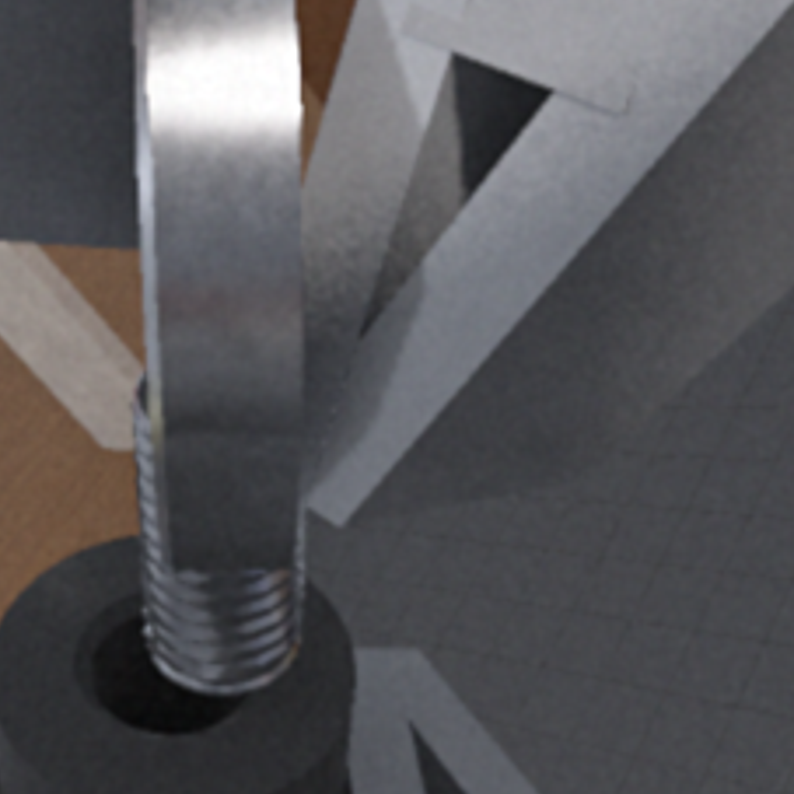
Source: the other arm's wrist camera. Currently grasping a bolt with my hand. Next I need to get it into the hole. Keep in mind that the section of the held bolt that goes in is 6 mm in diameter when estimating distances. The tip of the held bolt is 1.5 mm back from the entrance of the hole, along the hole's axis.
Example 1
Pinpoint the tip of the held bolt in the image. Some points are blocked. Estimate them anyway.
(224, 638)
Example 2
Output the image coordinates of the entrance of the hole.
(171, 659)
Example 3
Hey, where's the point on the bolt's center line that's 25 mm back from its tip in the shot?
(210, 21)
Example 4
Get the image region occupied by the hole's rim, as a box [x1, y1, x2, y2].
[89, 599, 253, 724]
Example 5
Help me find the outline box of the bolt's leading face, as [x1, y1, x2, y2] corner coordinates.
[148, 584, 300, 697]
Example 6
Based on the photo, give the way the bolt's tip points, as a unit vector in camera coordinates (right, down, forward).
[0.04, 0.81, 0.58]
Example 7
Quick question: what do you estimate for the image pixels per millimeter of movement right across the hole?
25.6
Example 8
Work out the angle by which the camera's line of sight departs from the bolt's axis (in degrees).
42°
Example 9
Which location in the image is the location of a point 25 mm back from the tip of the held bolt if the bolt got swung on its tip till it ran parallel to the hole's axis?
(243, 19)
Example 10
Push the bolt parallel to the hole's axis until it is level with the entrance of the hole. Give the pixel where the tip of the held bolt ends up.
(223, 664)
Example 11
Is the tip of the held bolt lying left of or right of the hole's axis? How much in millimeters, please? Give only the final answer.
Right, 2 mm
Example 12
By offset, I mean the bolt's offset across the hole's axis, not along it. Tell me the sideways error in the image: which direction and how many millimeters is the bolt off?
Right, 2 mm
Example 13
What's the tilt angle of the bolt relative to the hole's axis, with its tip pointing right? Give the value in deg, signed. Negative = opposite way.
2
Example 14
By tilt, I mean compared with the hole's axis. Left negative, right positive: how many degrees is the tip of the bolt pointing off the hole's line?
2°
